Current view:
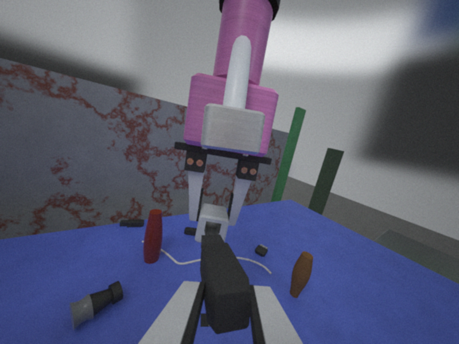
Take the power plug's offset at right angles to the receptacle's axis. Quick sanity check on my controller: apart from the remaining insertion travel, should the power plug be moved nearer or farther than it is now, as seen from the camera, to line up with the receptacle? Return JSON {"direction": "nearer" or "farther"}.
{"direction": "farther"}
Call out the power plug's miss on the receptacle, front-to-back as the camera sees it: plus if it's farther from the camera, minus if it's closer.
-3.7 mm
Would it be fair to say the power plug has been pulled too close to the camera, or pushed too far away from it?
pulled
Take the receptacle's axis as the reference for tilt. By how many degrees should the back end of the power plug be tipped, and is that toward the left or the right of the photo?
9°, toward the left.
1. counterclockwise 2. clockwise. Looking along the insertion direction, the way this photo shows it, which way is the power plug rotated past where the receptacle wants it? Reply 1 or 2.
1
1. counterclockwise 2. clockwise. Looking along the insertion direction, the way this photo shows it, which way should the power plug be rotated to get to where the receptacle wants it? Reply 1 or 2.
2
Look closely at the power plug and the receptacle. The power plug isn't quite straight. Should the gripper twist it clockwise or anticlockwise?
clockwise
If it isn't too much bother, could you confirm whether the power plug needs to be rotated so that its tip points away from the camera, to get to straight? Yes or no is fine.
No
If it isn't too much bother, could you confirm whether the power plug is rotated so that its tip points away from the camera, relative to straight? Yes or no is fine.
Yes
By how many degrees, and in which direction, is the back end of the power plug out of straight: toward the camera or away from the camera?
8°, toward the camera
